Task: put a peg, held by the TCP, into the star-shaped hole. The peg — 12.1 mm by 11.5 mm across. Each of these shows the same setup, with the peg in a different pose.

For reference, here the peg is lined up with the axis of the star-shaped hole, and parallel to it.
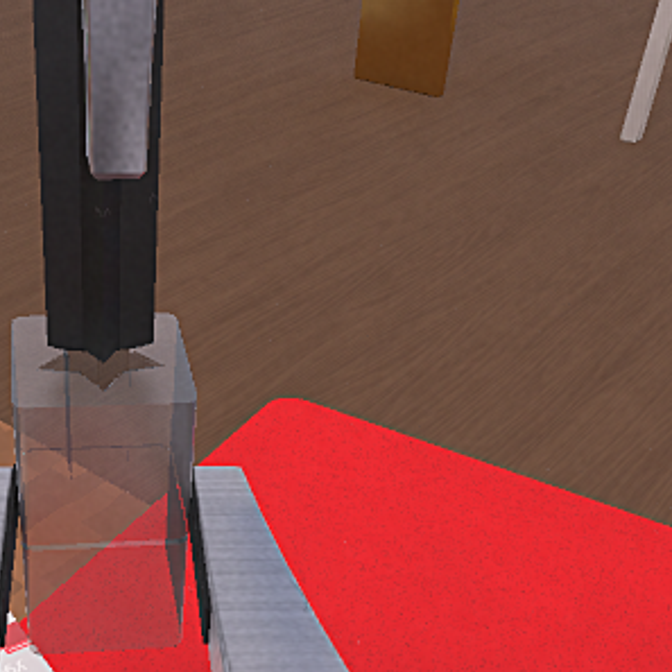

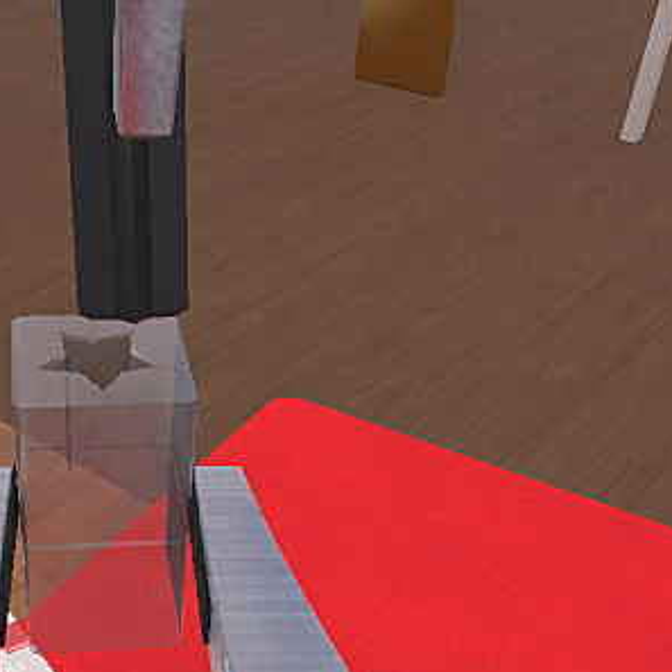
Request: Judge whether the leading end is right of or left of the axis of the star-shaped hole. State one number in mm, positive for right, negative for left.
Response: 4
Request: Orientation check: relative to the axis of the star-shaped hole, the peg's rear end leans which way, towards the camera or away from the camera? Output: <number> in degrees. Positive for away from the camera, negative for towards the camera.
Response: 16
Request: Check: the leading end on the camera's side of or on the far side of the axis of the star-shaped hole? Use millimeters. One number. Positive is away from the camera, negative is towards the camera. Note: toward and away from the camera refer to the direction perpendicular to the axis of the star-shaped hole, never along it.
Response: -2

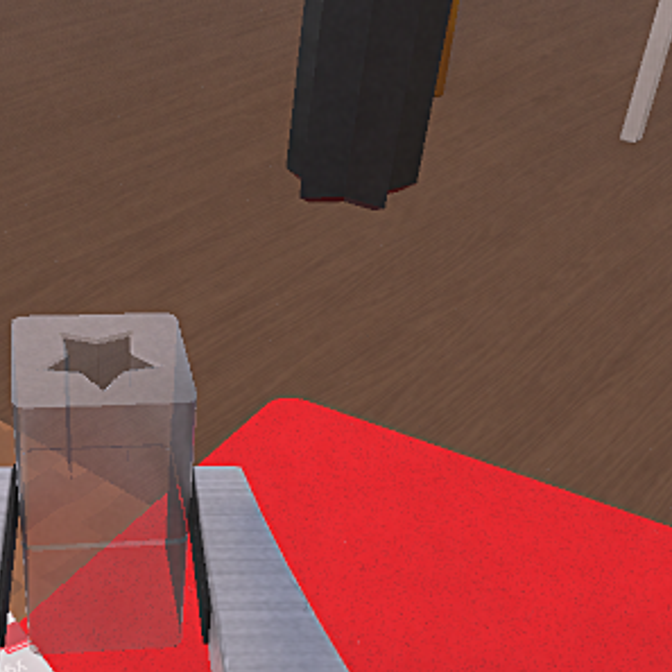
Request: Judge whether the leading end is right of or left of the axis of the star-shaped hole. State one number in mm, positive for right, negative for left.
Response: 24
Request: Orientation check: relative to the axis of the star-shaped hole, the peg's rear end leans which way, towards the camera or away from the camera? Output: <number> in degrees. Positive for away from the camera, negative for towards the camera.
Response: 0
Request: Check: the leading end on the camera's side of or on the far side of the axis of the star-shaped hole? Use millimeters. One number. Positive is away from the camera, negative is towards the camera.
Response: -11

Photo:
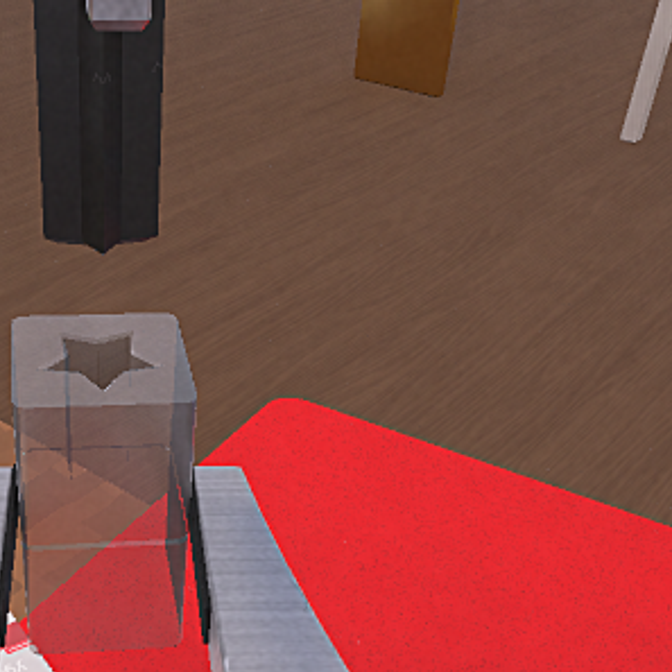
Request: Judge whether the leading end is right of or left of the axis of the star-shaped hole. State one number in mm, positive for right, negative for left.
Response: 0
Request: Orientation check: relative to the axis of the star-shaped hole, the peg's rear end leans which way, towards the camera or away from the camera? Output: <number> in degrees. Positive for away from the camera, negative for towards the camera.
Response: 0
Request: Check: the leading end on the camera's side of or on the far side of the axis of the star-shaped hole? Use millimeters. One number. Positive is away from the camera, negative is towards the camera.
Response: 0

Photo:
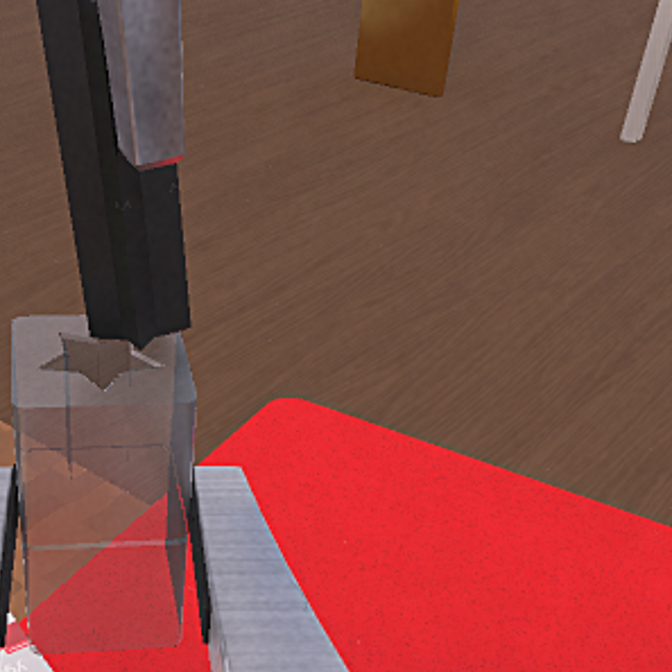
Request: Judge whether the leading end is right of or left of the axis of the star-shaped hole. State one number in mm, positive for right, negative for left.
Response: 5
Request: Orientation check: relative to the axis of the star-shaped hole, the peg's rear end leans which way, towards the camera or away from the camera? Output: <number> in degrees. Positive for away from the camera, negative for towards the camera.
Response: 0
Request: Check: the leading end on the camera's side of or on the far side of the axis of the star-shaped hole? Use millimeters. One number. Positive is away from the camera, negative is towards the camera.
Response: 5
